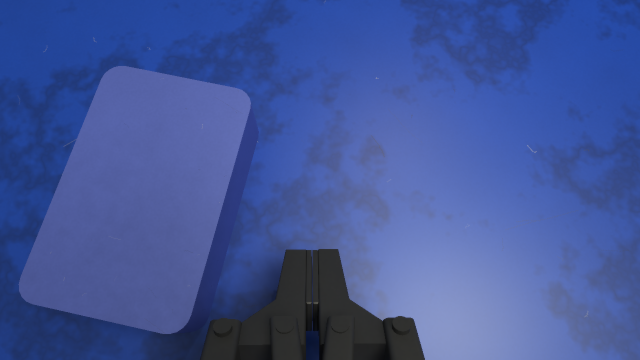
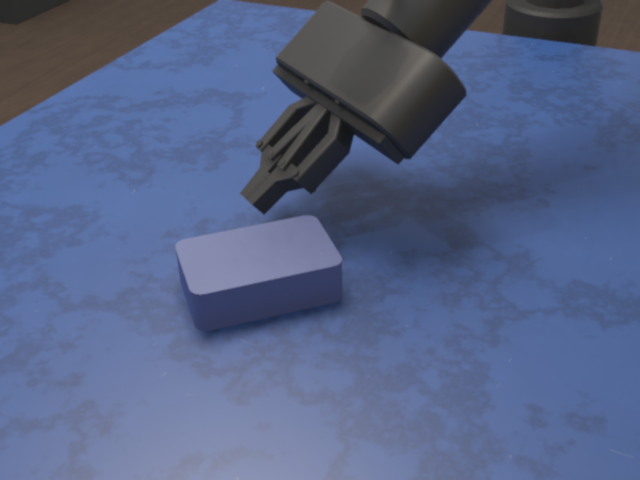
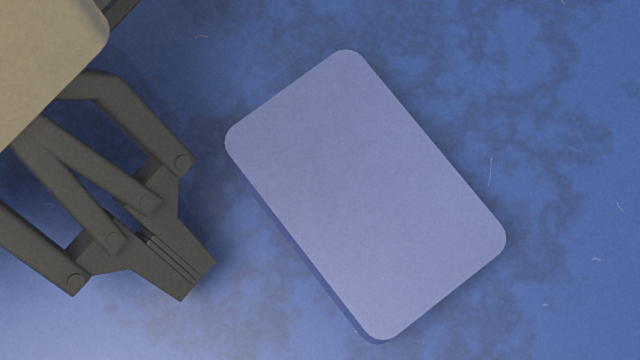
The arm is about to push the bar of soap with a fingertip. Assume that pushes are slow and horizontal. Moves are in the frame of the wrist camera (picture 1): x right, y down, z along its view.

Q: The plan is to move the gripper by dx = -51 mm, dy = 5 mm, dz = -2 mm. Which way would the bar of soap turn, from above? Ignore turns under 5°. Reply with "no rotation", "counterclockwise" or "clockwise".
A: clockwise

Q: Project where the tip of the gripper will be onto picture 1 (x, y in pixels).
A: (145, 280)
